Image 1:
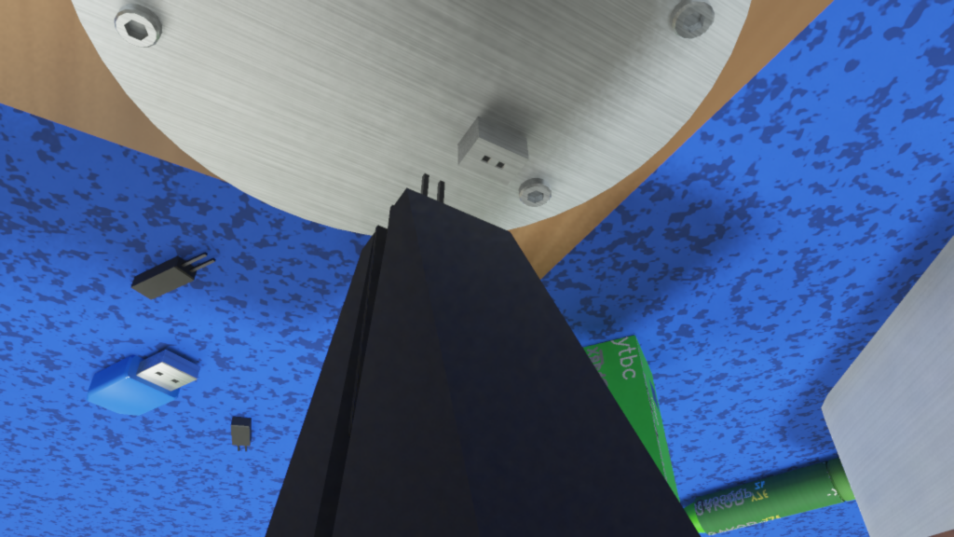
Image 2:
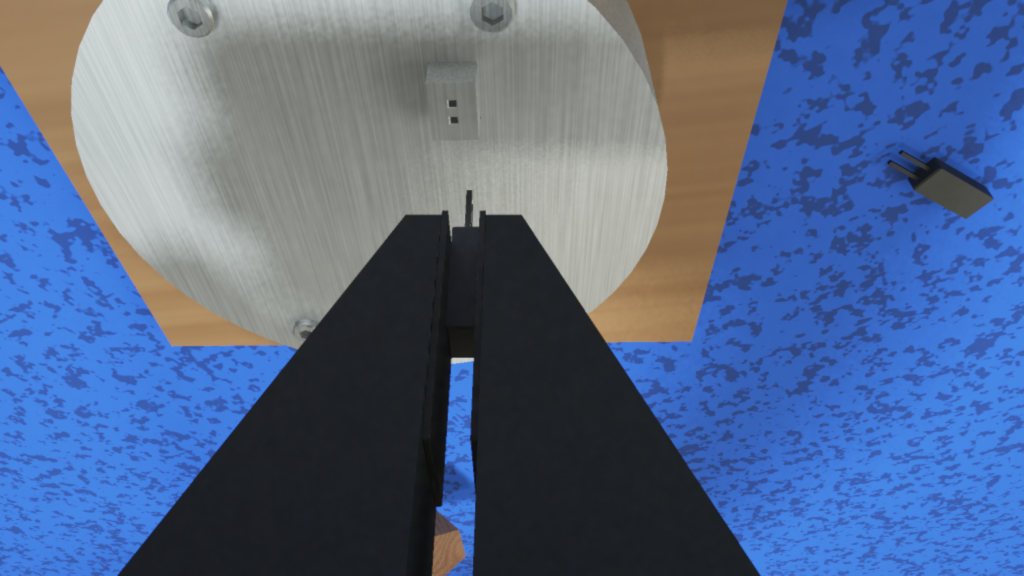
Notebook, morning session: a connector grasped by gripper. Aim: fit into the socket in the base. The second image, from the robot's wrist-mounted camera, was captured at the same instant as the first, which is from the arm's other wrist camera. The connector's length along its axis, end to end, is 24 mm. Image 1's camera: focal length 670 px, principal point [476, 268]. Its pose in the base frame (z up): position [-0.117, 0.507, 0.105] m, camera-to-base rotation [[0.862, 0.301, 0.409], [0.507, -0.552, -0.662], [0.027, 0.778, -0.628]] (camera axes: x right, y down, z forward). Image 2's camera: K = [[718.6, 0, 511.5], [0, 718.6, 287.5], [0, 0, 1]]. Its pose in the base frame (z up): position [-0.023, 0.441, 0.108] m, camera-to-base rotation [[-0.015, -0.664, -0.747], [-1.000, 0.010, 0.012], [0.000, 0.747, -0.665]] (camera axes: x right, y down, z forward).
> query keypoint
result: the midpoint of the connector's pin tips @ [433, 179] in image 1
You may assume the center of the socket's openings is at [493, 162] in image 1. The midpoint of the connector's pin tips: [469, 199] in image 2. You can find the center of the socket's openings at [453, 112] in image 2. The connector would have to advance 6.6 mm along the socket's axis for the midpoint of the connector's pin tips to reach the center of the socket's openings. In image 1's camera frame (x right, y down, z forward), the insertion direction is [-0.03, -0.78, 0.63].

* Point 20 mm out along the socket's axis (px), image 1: [499, 264]
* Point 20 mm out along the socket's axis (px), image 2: [443, 217]
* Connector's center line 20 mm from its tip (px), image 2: [464, 318]
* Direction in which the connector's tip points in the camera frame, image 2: [0.00, -0.77, 0.63]
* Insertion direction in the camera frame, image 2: [0.00, -0.75, 0.66]
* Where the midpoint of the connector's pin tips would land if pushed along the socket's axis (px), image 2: [471, 167]
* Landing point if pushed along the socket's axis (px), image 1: [434, 148]

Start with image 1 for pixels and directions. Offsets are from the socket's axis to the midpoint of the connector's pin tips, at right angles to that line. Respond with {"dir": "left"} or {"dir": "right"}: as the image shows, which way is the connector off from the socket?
{"dir": "left"}

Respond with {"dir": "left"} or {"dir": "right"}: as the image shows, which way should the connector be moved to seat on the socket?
{"dir": "right"}

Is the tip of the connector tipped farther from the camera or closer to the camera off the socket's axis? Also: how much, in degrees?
Farther, 1°

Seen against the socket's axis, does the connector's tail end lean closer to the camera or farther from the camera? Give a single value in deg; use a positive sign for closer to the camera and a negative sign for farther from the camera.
1

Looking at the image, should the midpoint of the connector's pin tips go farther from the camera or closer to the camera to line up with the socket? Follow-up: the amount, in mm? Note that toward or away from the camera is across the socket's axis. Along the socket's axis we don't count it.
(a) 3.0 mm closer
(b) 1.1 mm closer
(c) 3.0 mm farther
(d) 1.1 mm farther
c

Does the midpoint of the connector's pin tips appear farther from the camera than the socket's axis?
No

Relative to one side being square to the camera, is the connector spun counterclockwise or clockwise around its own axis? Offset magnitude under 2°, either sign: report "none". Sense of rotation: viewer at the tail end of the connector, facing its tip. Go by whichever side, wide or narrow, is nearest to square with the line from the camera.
Clockwise

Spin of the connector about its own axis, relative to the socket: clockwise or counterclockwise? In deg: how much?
Clockwise, 1°

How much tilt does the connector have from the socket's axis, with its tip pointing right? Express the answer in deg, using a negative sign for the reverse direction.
2
